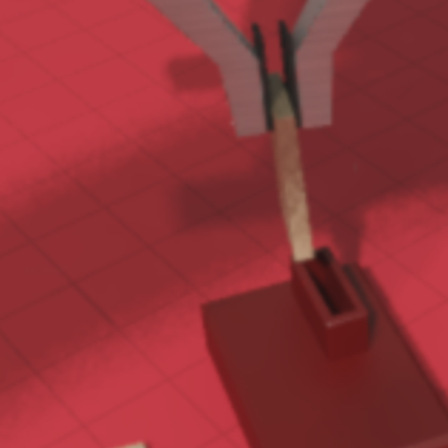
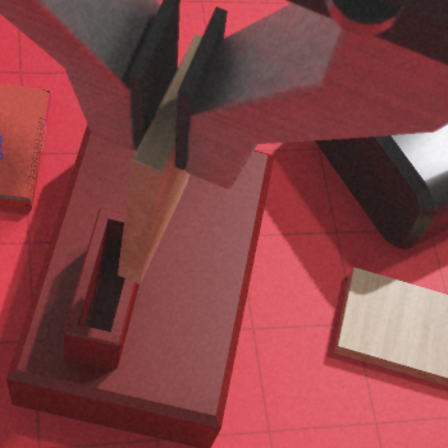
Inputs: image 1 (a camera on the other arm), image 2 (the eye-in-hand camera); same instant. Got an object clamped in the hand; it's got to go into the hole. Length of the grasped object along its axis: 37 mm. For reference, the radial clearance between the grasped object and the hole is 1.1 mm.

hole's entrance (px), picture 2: (109, 273)
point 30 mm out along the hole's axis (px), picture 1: (321, 183)
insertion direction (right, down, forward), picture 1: [0.02, 0.78, 0.63]
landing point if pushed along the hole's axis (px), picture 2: (145, 278)
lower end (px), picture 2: (153, 227)

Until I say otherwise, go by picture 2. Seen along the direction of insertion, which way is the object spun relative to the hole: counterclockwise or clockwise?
It's spun clockwise.
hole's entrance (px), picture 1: (327, 283)
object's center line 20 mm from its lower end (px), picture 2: (165, 167)
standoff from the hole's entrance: 18.2 mm
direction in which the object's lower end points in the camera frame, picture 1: [0.08, 0.82, 0.57]
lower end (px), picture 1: (297, 233)

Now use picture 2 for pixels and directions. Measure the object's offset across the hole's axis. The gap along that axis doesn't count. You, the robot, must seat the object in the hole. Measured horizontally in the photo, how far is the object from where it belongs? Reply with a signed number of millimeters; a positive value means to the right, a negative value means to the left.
+6.8 mm

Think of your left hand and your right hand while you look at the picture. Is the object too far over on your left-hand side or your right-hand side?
It's too far over on the right-hand side.

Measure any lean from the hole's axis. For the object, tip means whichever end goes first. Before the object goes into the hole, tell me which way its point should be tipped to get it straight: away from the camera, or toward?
Toward

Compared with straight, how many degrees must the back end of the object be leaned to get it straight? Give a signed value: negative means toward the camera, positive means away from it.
+5°
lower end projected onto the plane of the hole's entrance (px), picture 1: (302, 292)

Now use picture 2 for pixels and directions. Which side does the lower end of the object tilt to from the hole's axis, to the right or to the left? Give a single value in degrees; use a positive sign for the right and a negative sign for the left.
-1
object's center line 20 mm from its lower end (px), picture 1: (286, 159)

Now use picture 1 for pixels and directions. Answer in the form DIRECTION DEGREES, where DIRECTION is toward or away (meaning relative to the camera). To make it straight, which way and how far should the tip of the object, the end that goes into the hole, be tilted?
away 4
